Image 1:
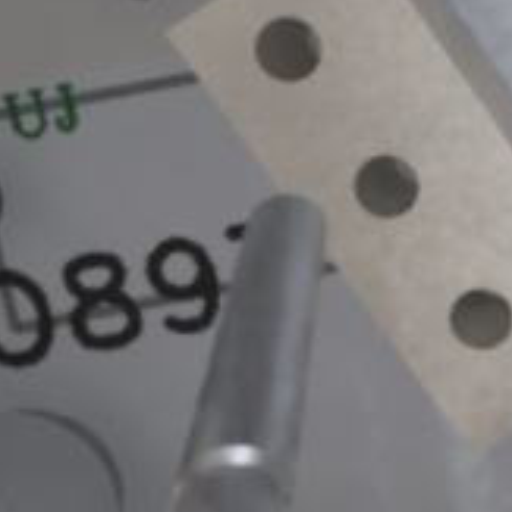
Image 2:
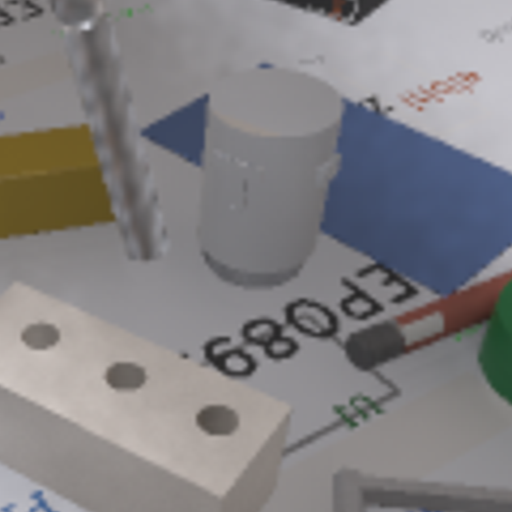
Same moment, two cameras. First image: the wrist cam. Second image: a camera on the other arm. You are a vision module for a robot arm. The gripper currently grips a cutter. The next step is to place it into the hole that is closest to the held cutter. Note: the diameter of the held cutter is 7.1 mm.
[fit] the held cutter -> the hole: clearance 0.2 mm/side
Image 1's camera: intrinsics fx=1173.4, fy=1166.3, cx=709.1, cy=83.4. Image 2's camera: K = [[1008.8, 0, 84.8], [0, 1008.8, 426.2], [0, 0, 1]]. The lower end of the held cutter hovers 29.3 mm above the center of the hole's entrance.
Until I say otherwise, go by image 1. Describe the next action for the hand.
Tilt the cutter's rear end 11 degrees left and 14 degrees up in the image, pivoting on its leading end. Shift the cutter 0.002 m right and 0.002 m down in the image. Then push it straight in.
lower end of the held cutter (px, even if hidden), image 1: (288, 225)
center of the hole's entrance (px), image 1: (386, 186)
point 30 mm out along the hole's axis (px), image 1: (313, 251)
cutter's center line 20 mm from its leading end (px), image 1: (264, 342)
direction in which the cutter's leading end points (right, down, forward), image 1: [-0.24, -0.34, 0.91]
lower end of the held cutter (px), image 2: (148, 252)
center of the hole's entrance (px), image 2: (125, 376)
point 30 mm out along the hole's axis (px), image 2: (129, 244)
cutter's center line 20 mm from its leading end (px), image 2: (116, 138)
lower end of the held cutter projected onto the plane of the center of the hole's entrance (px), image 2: (142, 381)
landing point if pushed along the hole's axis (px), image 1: (365, 167)
